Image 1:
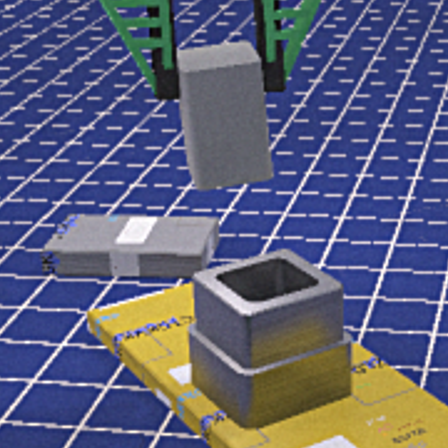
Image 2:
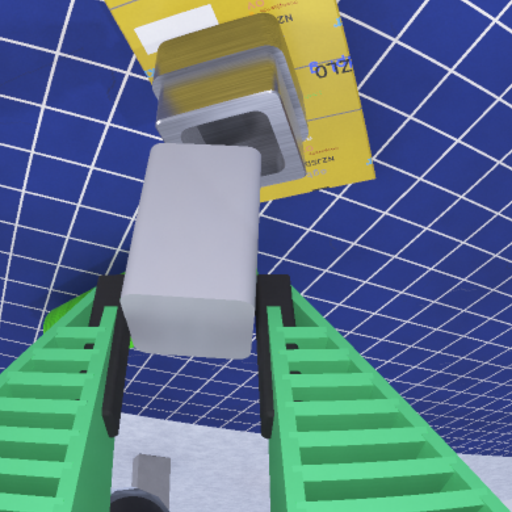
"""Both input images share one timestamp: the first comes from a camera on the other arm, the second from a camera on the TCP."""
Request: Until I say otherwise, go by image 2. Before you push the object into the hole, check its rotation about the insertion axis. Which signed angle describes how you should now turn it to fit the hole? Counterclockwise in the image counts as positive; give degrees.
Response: +19.1°
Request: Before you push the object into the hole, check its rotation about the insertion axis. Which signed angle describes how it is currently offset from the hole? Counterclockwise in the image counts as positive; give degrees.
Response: -19.1°
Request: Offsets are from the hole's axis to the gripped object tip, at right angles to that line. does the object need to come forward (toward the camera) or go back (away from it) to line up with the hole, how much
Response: back, 15 mm
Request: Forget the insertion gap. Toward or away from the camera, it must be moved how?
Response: Away from the camera
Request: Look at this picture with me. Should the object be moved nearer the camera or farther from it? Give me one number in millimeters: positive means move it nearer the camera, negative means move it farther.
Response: -15 mm
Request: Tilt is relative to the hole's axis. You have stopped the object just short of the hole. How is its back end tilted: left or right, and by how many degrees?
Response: Left, 4.0°
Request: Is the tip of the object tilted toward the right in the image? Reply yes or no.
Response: yes
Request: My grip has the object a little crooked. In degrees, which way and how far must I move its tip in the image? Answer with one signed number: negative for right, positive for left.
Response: 4.0°
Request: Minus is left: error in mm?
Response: -6 mm
